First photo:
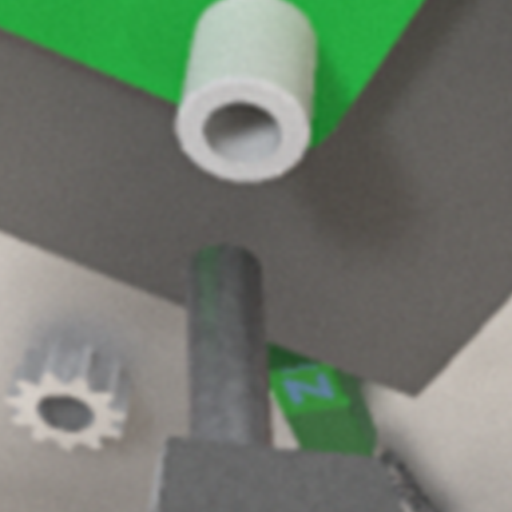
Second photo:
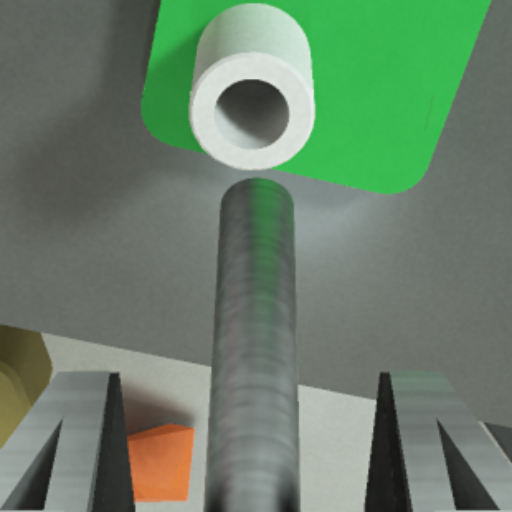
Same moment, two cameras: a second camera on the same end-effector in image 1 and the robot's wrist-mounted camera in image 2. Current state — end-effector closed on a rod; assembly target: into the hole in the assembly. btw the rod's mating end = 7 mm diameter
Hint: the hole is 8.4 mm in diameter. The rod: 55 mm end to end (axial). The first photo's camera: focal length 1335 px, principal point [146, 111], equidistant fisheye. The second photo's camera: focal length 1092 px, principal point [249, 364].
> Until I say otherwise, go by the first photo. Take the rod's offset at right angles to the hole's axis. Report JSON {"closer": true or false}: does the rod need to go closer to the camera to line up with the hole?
{"closer": false}

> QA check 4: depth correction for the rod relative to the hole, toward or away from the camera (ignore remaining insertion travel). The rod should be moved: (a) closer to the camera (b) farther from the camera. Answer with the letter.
b

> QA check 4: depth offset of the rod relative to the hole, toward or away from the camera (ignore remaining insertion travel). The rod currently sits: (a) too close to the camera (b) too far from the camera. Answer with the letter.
a

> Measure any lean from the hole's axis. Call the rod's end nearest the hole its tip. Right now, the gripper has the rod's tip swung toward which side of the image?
Left
